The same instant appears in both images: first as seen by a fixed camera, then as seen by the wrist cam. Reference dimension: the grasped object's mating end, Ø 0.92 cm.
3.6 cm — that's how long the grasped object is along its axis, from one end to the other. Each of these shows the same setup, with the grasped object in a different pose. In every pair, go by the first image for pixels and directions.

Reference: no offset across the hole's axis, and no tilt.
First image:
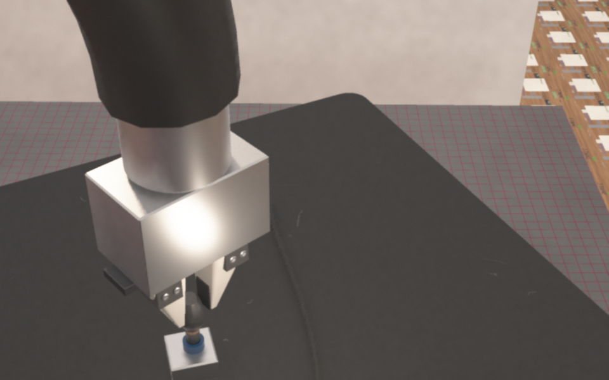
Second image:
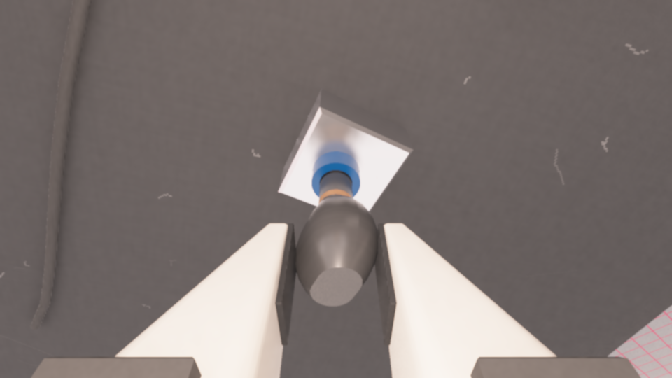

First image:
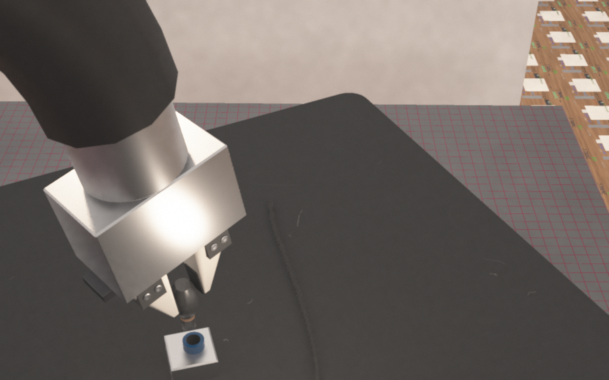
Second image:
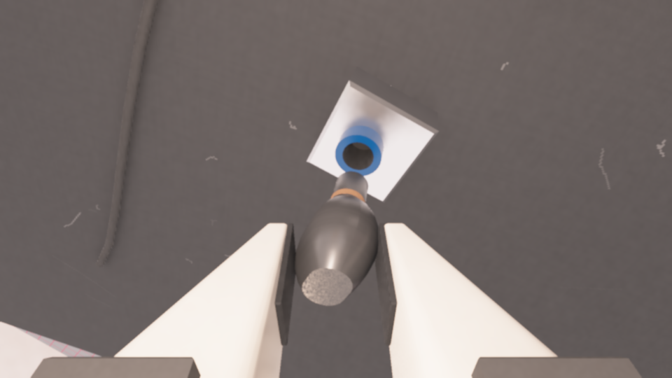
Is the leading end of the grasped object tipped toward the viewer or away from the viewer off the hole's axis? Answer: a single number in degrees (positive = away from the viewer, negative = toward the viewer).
-1
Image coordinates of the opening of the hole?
(193, 339)
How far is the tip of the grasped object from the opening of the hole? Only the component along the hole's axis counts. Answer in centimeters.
0.96 cm

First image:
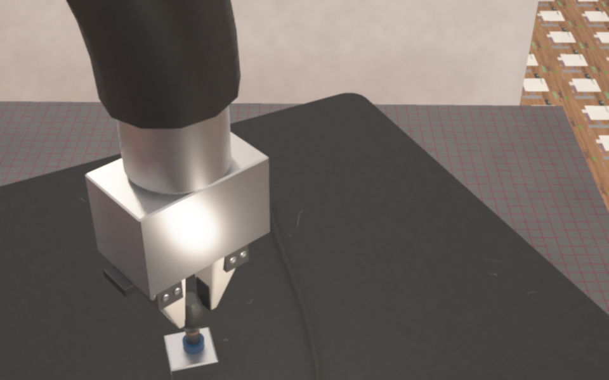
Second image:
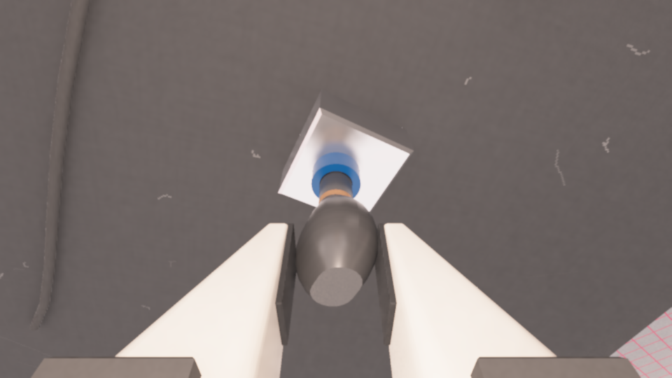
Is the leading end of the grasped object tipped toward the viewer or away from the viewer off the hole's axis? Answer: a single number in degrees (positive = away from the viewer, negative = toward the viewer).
0
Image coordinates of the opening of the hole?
(193, 339)
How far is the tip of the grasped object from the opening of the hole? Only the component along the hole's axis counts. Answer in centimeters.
0.02 cm
